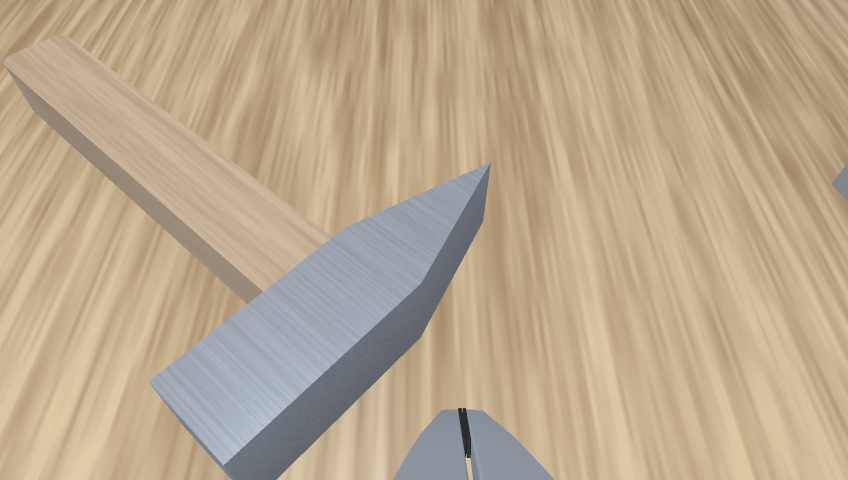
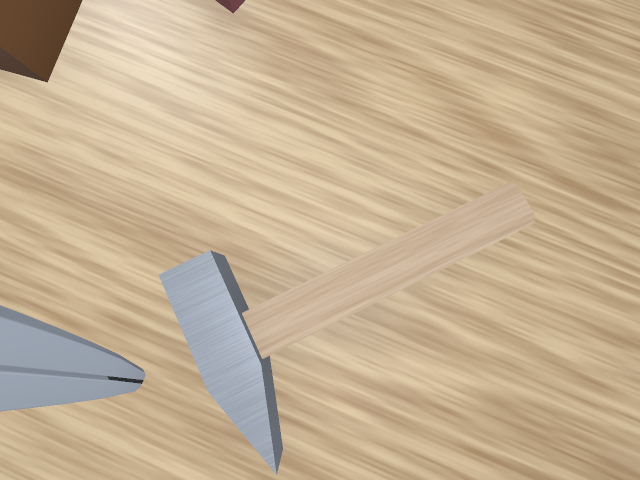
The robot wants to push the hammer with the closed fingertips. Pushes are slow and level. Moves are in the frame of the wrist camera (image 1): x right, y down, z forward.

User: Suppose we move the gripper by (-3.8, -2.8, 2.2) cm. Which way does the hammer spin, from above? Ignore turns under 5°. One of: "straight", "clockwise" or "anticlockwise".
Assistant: straight

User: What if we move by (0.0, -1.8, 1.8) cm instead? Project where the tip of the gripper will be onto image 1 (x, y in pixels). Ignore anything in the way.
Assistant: (457, 330)
